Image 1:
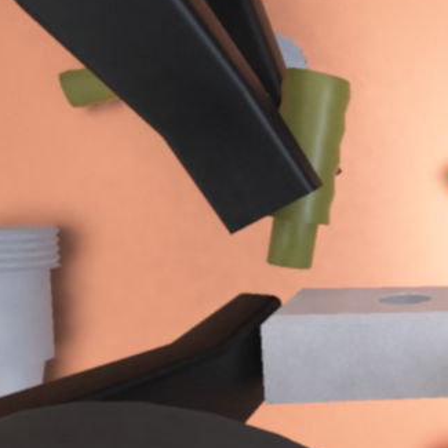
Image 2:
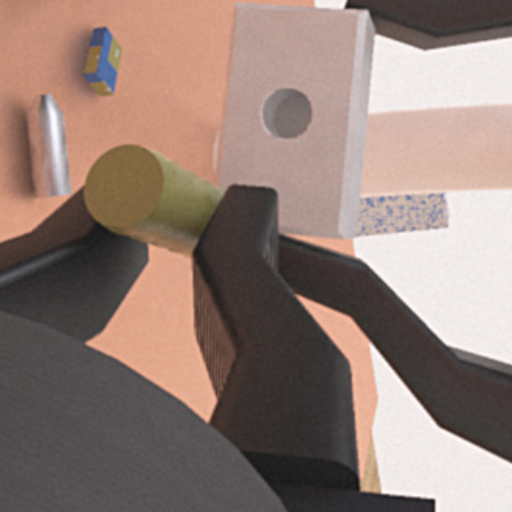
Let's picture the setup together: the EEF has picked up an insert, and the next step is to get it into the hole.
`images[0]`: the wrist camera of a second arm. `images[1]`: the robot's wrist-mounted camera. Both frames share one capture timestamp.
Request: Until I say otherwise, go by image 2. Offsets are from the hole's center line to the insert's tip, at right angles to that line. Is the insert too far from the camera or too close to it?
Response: Too far from the camera, by 6.4 mm.
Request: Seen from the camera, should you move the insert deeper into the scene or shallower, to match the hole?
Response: Shallower
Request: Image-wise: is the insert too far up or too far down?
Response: Too far down
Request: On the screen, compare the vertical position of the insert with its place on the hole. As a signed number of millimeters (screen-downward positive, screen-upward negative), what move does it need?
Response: -25.0 mm
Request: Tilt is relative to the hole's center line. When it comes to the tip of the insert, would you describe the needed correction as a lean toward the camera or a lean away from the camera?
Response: Away
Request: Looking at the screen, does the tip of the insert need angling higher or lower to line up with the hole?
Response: Higher
